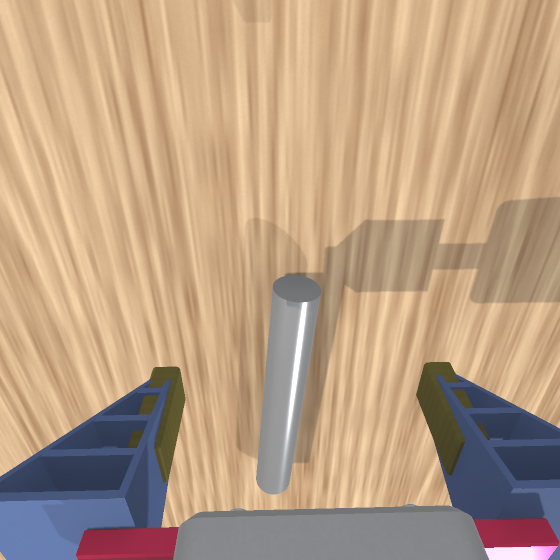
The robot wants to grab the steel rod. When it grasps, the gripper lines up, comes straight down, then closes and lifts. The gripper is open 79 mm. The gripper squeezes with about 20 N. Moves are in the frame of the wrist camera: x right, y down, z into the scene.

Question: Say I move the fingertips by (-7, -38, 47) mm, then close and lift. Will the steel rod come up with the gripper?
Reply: No.

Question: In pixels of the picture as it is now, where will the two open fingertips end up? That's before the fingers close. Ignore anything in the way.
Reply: (193, 272) and (369, 270)

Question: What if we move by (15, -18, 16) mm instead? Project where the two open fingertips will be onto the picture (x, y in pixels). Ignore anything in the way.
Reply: (234, 322) and (445, 319)

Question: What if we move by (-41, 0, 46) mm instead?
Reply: (116, 357) and (294, 354)

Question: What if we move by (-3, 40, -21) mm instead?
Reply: (156, 543) and (434, 536)

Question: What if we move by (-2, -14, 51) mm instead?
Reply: (204, 325) and (377, 322)

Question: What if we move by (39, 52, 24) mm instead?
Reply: (298, 499) and (498, 494)

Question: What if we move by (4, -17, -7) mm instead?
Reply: (190, 335) and (439, 331)
